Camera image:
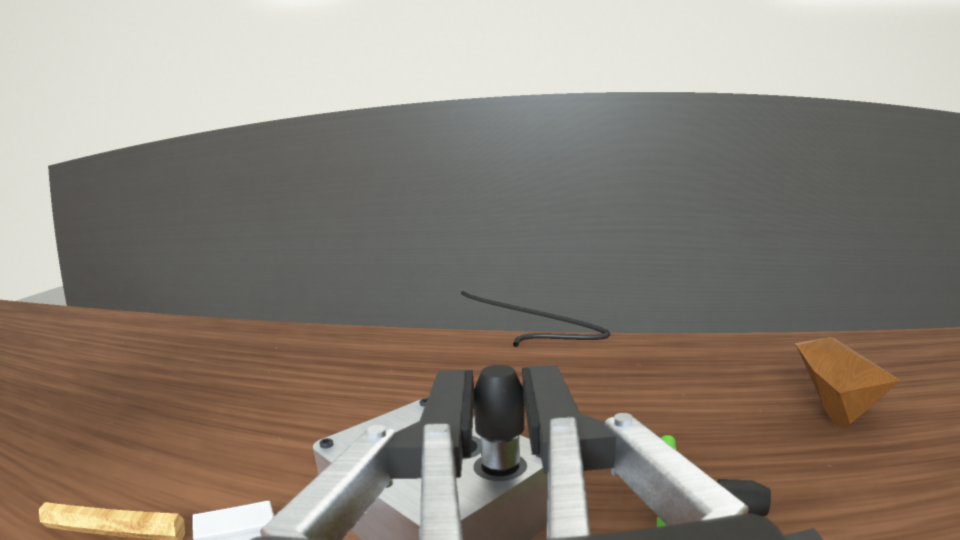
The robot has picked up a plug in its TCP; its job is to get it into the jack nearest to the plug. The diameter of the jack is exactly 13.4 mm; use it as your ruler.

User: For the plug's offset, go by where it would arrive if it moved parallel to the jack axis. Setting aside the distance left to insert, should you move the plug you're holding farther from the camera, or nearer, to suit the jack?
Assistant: Farther
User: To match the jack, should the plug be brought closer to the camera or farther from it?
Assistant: Farther
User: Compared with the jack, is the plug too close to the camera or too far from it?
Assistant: Too close
